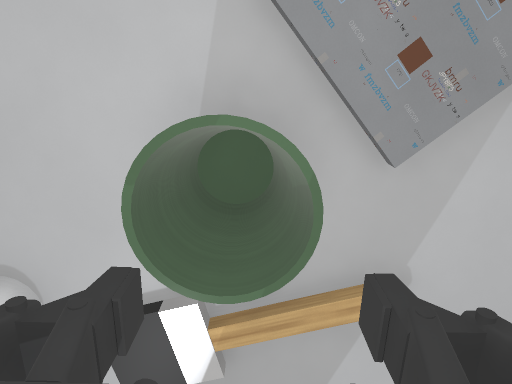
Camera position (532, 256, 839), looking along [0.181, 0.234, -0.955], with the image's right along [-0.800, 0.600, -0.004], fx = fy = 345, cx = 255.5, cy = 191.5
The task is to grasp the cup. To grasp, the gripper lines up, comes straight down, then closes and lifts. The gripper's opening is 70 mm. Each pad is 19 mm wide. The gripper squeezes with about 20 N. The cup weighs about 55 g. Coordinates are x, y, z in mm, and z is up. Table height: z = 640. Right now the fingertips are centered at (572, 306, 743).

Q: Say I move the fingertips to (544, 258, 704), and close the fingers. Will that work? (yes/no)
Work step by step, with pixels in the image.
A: Open fingertips: (143, 107) and (327, 111)
Their height above the table: 64 mm
Way in: clear.
The fingers overlap it by 18 mm from their tips.
They meet a corner or a slope.
That's too steep for friction to hold.
Answer: no

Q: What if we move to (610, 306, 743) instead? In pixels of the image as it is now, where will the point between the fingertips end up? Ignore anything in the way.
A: (163, 353)

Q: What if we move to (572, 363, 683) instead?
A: (319, 305)

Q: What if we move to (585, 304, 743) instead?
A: (218, 311)
